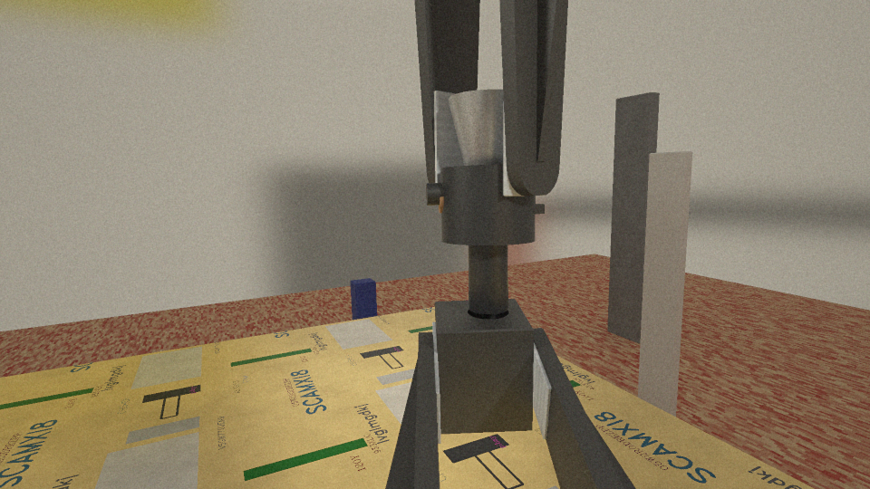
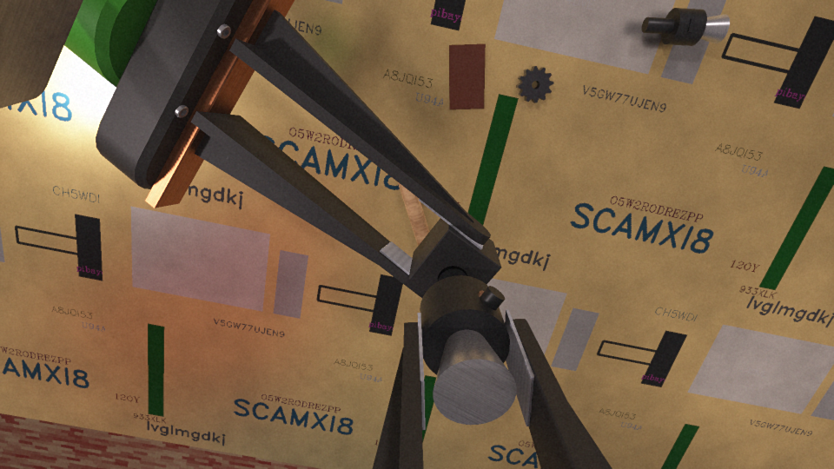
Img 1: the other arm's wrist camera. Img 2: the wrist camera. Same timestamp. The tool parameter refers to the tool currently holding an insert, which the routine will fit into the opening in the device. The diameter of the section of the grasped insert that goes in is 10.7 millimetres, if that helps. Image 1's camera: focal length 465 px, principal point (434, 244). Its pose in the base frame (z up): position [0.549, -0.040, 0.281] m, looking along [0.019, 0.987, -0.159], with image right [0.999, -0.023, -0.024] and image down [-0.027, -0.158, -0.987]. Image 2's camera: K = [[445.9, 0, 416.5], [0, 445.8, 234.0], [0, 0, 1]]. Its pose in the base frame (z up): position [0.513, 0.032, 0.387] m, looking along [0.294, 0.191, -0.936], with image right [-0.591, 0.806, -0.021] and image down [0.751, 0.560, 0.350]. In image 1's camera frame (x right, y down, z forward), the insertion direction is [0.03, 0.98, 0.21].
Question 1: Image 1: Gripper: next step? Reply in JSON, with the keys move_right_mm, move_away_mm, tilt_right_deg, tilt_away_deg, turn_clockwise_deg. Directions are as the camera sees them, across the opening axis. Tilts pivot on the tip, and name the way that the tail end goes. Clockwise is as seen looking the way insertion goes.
{"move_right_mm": -0.1, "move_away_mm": -0.1, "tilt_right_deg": 0, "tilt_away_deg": -6, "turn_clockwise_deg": 0}

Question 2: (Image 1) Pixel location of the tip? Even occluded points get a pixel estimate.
(488, 309)

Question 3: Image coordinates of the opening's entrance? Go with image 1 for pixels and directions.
(488, 311)

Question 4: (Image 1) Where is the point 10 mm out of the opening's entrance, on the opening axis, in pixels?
(487, 276)

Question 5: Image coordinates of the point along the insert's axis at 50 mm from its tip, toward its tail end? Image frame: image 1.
(487, 122)

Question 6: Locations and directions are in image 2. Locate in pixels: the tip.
(452, 281)

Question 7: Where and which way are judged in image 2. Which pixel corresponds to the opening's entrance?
(452, 280)

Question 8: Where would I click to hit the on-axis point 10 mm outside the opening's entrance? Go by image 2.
(453, 292)

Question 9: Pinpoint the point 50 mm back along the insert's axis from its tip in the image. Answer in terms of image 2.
(471, 375)

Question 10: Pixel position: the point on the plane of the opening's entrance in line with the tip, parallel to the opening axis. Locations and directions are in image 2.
(452, 280)

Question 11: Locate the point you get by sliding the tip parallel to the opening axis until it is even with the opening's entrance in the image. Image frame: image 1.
(488, 311)

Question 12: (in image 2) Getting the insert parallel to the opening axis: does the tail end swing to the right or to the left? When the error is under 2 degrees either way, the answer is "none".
Left

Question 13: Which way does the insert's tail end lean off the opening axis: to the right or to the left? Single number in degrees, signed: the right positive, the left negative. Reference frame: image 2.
4
